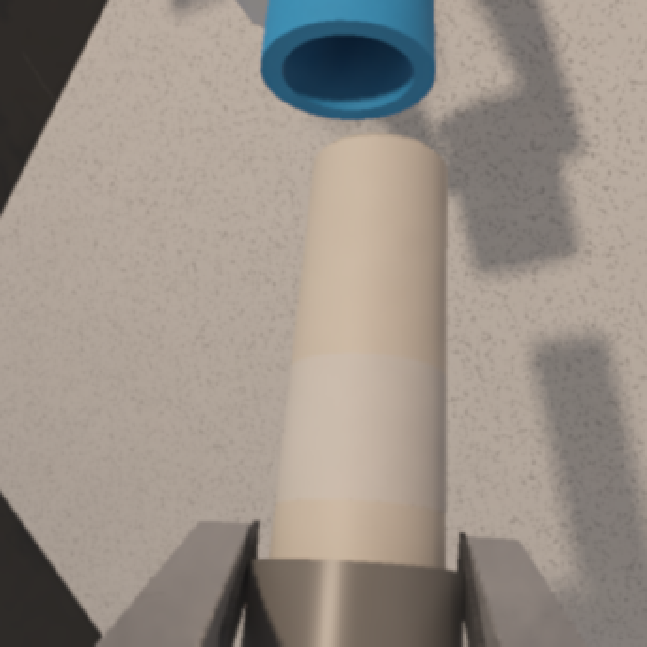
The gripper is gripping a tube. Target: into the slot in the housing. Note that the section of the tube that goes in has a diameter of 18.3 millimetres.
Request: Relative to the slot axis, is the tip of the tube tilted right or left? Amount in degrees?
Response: 2 degrees right

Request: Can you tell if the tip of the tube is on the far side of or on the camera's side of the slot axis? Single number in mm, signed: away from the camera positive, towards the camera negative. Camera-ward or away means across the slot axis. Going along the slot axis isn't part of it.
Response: -0.5

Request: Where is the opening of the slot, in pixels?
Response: [348, 74]

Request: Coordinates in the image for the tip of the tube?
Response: [380, 163]

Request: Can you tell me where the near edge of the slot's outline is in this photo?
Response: [348, 34]

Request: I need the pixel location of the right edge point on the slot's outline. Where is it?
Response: [414, 77]

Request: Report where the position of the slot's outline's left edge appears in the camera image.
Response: [282, 72]

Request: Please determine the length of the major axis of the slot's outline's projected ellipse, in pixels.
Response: 132

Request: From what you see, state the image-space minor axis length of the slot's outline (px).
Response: 75

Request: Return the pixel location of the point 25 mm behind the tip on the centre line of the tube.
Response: [369, 347]

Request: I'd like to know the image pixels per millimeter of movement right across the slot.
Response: 6.7

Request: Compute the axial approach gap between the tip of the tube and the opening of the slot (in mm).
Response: 15.0

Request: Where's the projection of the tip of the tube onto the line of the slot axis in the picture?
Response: [343, 164]

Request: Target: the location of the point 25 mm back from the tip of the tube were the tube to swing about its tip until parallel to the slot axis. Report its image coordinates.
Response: [377, 348]

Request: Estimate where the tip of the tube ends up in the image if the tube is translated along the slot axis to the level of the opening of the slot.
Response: [382, 73]
